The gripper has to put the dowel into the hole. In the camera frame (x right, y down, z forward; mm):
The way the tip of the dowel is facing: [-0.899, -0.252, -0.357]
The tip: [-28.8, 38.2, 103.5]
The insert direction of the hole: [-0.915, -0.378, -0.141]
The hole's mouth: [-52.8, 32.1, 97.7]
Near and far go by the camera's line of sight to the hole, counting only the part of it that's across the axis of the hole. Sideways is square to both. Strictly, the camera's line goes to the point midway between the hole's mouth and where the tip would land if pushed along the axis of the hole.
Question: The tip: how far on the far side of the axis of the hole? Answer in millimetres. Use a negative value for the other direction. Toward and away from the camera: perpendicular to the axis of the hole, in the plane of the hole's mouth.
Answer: 1
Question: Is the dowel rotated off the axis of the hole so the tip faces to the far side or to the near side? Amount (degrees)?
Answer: 9.1° to the near side
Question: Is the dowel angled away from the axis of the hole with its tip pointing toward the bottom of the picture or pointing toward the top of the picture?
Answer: down
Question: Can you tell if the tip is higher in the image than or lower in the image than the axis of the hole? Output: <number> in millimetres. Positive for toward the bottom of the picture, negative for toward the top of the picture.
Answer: -4
